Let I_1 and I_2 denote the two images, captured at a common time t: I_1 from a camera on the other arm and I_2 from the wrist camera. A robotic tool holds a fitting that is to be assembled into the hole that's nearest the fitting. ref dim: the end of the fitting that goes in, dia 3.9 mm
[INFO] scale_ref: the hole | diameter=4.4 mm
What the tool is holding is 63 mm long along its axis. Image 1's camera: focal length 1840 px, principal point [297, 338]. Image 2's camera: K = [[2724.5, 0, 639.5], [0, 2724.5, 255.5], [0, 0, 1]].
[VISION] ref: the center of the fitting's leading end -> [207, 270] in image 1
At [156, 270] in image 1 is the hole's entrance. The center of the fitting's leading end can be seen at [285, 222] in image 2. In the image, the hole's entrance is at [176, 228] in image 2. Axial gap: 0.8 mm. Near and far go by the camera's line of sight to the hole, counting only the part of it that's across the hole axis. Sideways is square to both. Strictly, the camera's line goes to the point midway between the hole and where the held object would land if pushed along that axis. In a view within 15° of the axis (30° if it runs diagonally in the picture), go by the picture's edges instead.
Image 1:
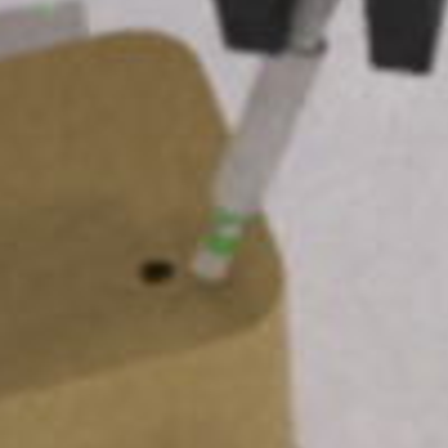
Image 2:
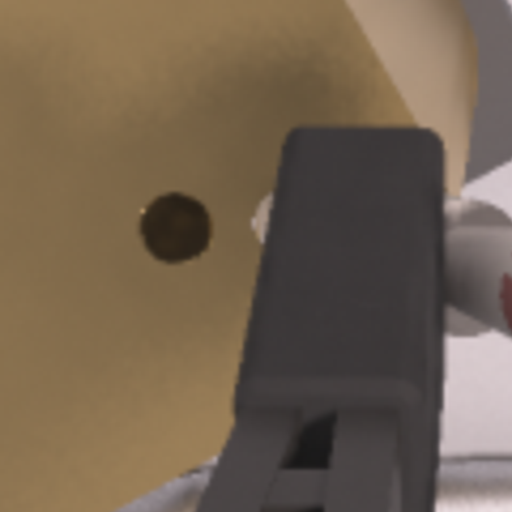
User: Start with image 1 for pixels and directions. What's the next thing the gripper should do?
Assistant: Swing the fitting's rear end 21° to the left and 3° nearer to the camera, pivoting on its tip. Move the fitting 6.6 mm to the left and 1.7 mm further from the camera. Then push it straight in.
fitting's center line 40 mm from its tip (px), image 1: [303, 32]
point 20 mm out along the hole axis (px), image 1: [141, 165]
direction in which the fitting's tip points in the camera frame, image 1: [-0.31, 0.66, 0.68]
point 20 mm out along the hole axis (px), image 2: [127, 315]
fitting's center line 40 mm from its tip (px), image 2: [471, 269]
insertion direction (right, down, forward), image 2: [-0.03, -0.25, 0.97]
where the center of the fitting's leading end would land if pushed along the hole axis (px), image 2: [286, 219]
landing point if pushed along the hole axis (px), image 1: [207, 274]
